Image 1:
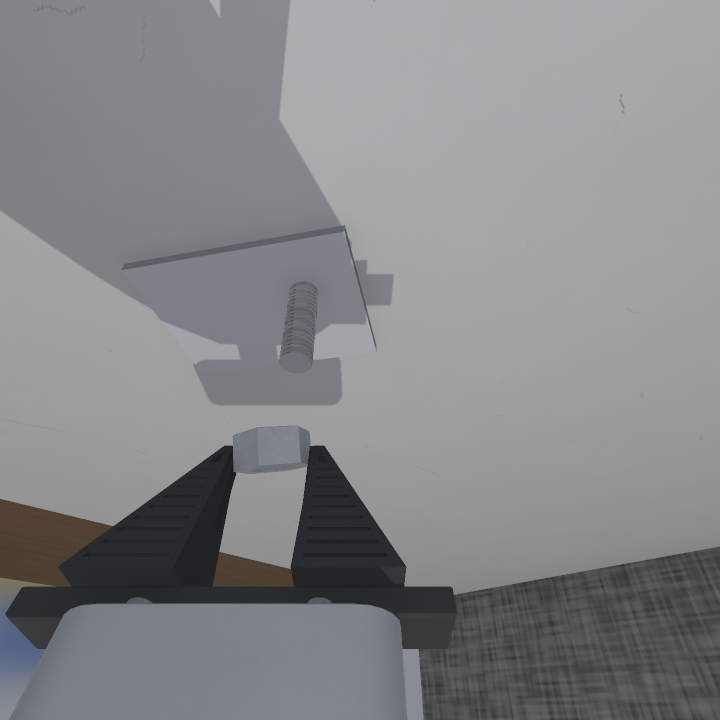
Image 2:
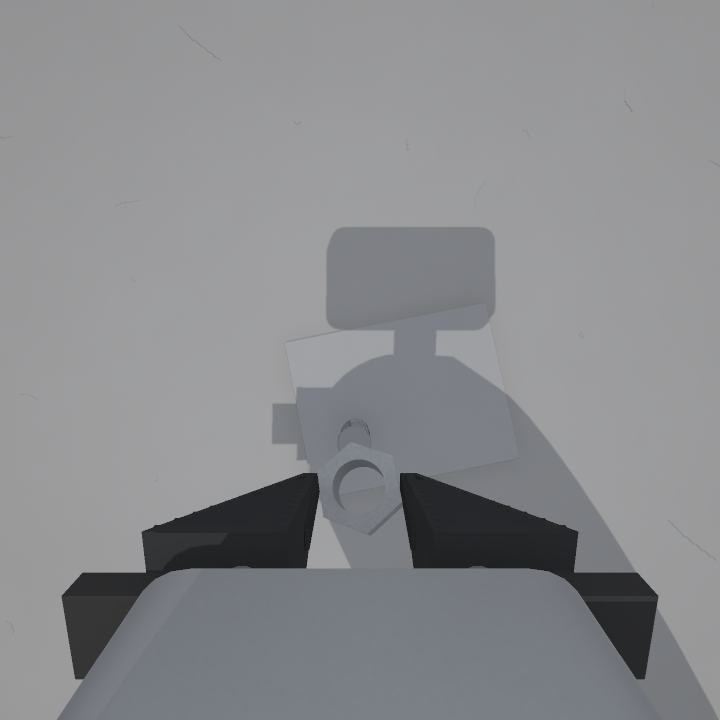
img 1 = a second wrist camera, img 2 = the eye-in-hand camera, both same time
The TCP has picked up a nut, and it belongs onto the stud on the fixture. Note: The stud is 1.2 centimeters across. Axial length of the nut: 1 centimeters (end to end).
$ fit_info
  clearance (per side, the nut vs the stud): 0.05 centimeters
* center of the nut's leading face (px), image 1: (272, 432)
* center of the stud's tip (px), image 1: (295, 364)
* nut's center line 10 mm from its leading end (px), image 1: (274, 467)
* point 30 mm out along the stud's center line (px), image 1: (286, 440)
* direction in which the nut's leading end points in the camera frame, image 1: [-0.12, -0.94, 0.32]
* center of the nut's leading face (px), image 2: (363, 491)
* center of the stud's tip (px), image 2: (354, 443)
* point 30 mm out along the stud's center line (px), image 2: (352, 456)
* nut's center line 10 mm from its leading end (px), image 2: (358, 486)
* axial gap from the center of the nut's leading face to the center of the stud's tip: 32 mm
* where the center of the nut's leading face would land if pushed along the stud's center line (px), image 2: (362, 469)
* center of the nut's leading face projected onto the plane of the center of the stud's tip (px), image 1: (284, 348)
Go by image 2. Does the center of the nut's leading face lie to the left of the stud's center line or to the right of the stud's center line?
right
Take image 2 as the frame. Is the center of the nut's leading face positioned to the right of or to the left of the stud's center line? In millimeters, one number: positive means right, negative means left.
3
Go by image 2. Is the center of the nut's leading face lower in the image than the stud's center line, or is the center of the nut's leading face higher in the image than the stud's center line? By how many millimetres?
lower, 9 mm
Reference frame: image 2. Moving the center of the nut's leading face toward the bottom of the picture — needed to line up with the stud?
no
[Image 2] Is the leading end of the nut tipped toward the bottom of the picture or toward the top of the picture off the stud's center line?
down
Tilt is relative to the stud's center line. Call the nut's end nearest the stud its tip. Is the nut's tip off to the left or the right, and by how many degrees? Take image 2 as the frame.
The right, 7°
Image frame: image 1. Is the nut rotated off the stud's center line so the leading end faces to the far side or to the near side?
near side
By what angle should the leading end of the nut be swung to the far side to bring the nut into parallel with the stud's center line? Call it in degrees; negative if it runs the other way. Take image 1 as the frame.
19
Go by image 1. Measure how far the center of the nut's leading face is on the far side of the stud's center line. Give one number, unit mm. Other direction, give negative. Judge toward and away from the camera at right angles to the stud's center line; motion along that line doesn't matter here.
-8
